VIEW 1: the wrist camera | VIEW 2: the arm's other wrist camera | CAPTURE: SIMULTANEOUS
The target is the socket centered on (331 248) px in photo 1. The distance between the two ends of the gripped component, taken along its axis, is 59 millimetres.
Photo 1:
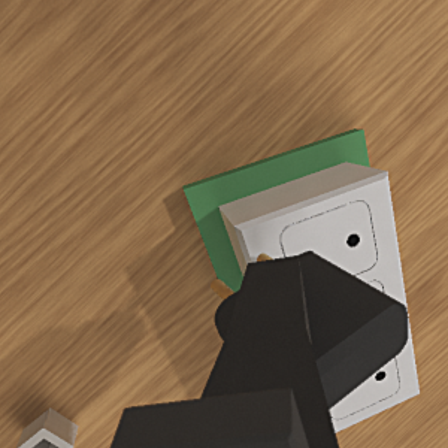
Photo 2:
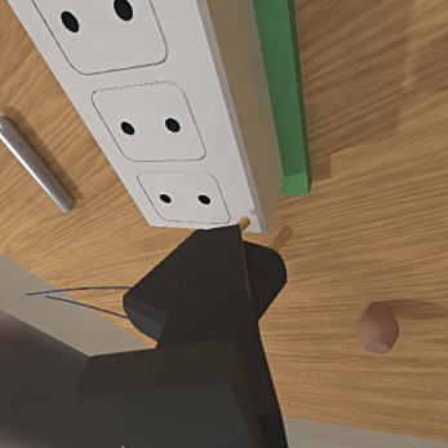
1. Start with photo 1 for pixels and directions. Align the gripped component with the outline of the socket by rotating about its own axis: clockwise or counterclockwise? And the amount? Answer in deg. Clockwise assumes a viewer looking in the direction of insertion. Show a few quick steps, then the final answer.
Across its tip, its midline runs from (210, 287) to (265, 255)
Matched to the socket, that would run from (210, 286) to (266, 256)
So it's rolled about 2° counterclockwise
Answer: Clockwise, 2°
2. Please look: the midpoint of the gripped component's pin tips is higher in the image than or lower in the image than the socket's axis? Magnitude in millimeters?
Lower, 2.8 mm
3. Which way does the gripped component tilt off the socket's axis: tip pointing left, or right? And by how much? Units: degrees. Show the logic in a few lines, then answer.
Tip at (239, 270)
50 mm back along its center line: (334, 346)
If it were straight, that would be at (280, 341)
The difference has a component of 59.5 px right
At about 3.81 px/mm, that's 59.5 / 3.81 = 15.6 mm
Its tail end leans asin(15.6 / 50) = 18° that way, so its tip points left
Answer: Left, 18°
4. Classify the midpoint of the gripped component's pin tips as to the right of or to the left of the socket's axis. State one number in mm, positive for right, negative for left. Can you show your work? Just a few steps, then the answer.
Tip at (239, 270), socket at (331, 248)
Gap along the axis ≈ 5.6 mm
Pushed straight in, it lands at (236, 265)
Its miss has a component of 95.6 px left
Scale that way ≈ 2.57 px/mm
Offset = 95.6 / 2.57 = 37.2 mm
Answer: -37.2
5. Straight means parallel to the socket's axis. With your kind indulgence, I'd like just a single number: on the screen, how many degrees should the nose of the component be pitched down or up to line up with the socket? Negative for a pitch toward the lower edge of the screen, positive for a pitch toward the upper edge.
-7°
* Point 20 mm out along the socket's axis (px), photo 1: (354, 265)
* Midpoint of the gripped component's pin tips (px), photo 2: (266, 224)
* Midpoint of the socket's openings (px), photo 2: (184, 199)
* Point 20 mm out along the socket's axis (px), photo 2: (165, 234)
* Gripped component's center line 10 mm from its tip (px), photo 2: (253, 239)
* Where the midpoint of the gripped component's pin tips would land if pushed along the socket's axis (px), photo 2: (270, 214)
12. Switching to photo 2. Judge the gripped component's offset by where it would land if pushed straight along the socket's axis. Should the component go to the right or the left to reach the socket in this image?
The left
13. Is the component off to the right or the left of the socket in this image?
The right
